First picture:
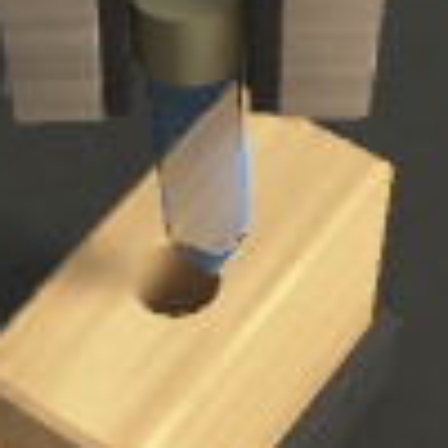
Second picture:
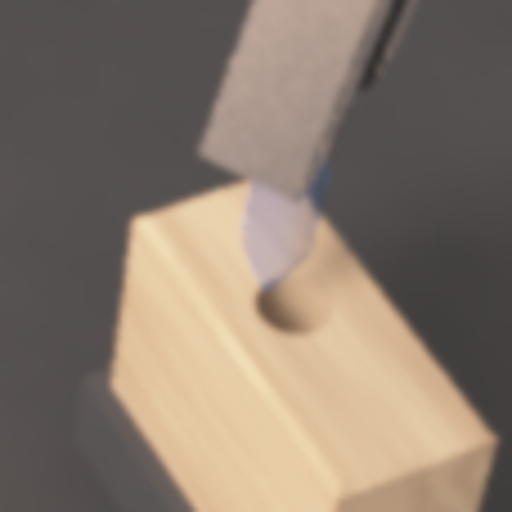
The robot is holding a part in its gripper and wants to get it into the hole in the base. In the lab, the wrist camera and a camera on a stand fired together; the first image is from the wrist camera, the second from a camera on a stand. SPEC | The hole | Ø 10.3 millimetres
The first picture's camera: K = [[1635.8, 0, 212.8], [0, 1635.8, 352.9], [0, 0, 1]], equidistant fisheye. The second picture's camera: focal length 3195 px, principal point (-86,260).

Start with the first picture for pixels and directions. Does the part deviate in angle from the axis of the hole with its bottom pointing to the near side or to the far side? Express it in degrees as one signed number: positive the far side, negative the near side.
0

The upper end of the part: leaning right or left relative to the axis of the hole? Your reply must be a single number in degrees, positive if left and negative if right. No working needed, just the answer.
3

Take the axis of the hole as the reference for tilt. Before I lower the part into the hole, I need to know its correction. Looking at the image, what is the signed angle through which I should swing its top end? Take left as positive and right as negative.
-3°

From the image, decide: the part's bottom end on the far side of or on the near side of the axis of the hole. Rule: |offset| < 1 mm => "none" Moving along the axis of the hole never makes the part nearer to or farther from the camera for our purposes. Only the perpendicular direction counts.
near side

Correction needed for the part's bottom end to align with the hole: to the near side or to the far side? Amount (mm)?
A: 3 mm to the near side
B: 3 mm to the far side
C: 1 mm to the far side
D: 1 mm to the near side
B

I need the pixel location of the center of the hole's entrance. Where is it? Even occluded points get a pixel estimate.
(175,279)

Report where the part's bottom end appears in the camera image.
(210,266)

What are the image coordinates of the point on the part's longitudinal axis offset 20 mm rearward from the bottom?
(200,150)

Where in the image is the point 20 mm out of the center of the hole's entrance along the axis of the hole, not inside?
(172,168)

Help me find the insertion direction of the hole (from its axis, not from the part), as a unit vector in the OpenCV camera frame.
[0.00, 0.54, 0.84]

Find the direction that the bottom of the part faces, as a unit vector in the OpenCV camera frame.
[0.05, 0.54, 0.84]

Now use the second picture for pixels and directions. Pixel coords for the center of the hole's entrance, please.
(293,305)

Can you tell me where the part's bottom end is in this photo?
(267,284)

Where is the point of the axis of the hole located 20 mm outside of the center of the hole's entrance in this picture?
(313,200)

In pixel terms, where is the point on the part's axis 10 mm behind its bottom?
(278,229)

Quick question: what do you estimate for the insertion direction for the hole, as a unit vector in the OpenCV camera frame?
[-0.04, 0.68, 0.74]

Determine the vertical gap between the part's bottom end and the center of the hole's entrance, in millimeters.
6

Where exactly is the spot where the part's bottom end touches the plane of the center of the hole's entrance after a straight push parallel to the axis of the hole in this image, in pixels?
(261,316)

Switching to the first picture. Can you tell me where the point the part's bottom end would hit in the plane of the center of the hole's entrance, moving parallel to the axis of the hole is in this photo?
(210,299)
